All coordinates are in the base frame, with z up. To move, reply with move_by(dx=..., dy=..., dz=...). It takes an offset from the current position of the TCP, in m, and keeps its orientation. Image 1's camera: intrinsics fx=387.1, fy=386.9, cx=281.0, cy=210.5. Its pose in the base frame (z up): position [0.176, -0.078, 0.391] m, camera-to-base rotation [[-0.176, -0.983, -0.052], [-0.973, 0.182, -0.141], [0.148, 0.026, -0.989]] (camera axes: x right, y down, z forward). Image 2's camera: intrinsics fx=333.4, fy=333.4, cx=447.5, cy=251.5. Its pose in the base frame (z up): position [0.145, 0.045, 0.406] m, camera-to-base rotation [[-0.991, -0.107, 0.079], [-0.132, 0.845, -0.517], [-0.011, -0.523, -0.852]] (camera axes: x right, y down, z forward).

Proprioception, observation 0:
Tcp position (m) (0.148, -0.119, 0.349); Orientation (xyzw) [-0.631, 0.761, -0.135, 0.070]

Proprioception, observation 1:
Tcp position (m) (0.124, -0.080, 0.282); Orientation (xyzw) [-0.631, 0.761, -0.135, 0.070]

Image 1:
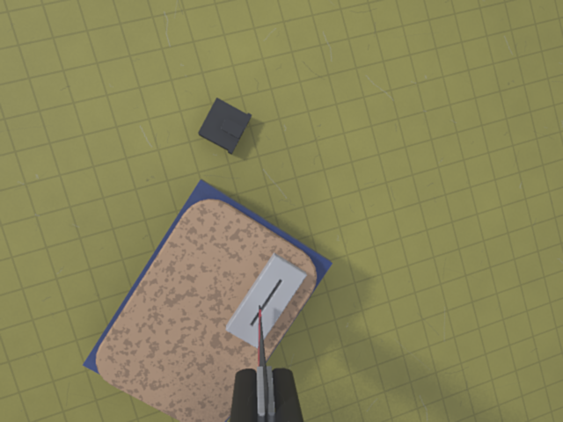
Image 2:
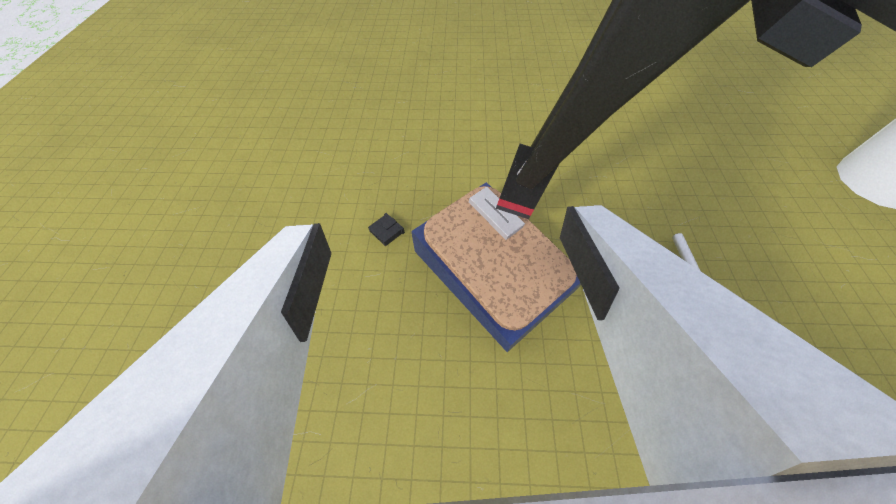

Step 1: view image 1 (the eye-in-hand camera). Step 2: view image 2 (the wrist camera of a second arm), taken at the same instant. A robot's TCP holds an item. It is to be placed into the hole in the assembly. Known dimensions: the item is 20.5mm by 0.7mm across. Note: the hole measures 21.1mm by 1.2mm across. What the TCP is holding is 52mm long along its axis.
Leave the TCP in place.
move_by(dx=0.000, dy=0.000, dz=0.000)

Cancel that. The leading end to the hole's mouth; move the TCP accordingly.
move_by(dx=0.009, dy=-0.005, dz=-0.004)

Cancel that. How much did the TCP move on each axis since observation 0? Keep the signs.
(-0.024, 0.039, -0.067)
